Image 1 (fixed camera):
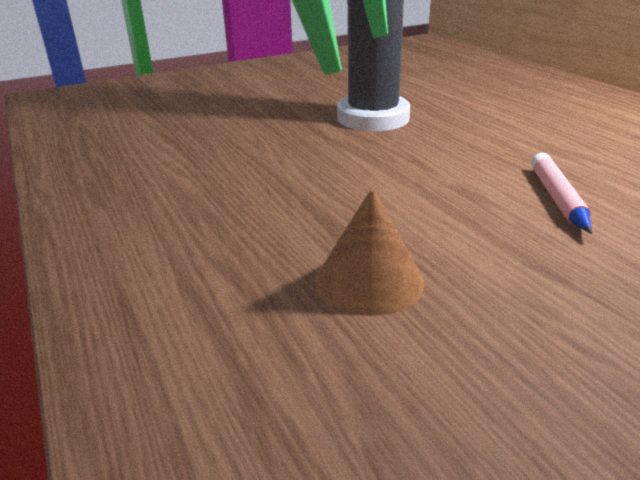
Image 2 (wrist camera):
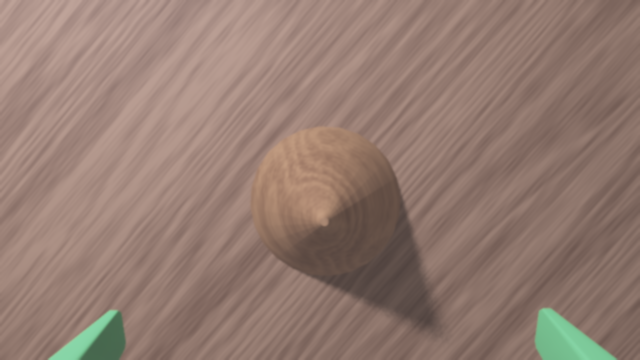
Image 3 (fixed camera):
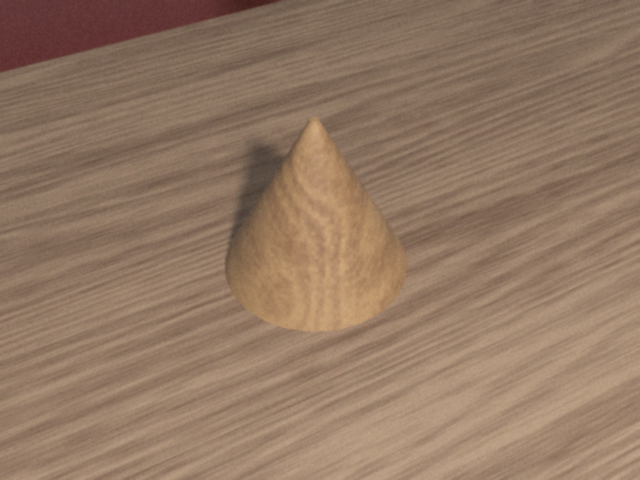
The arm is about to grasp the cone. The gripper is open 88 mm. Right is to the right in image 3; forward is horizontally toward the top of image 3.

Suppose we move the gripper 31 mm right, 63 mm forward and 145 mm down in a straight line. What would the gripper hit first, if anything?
Nothing
